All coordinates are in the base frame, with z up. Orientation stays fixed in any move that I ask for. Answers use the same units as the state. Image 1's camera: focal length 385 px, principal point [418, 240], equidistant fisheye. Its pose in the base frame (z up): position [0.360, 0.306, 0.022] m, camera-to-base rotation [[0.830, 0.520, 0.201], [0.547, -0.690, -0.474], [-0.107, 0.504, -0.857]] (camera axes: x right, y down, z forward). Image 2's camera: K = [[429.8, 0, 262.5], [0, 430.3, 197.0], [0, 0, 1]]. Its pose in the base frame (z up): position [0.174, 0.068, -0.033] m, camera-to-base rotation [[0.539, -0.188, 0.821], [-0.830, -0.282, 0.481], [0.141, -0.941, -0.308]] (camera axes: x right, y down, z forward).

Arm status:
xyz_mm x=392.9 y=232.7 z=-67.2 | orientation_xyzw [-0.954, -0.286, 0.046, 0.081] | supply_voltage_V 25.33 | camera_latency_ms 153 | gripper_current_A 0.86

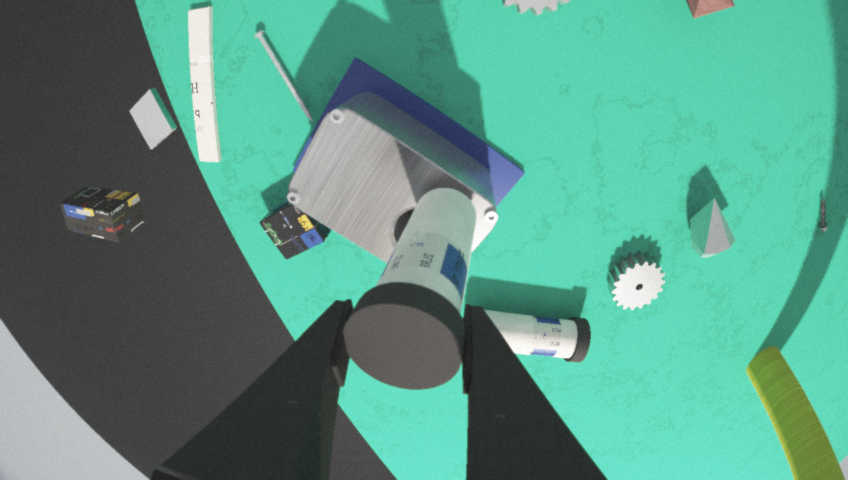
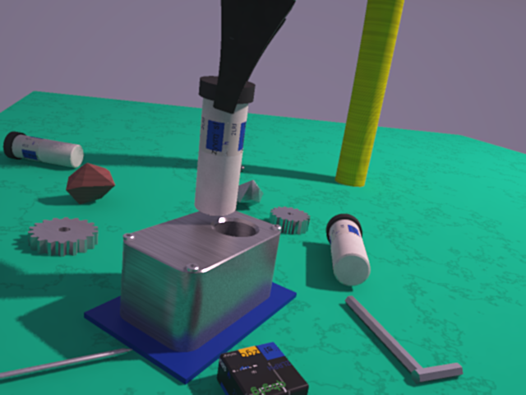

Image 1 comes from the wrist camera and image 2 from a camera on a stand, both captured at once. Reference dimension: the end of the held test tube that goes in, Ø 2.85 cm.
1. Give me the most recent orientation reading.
[-0.954, -0.286, 0.046, 0.081]

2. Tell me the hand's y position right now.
232.7 mm
